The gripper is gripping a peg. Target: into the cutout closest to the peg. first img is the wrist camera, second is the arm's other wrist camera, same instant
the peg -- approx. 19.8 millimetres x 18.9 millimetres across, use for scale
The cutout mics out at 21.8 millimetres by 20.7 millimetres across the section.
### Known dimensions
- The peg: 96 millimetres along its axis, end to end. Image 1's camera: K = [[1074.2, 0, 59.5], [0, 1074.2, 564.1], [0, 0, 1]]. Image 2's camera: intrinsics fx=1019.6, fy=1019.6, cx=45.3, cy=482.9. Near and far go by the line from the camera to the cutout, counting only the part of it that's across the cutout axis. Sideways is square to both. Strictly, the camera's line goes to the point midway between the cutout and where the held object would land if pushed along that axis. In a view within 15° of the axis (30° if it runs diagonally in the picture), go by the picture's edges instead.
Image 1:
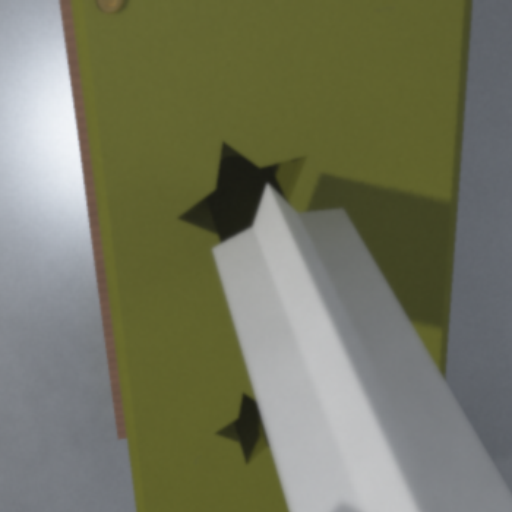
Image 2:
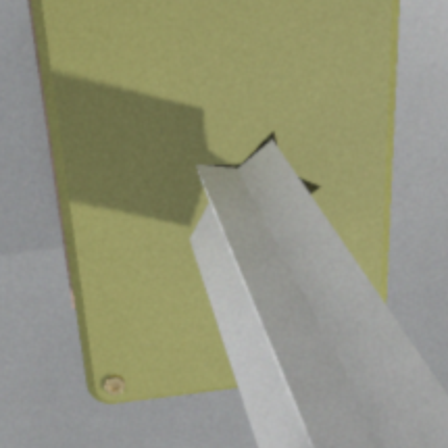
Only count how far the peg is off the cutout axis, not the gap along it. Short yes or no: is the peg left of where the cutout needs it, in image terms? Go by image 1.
No
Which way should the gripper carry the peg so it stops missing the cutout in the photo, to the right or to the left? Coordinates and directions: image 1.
It should carry it to the left.
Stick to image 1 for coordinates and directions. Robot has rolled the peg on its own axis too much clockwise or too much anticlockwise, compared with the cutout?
clockwise
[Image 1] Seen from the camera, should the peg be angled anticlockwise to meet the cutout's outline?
Yes
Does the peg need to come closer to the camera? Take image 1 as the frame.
Yes.
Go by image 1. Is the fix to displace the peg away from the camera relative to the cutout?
No
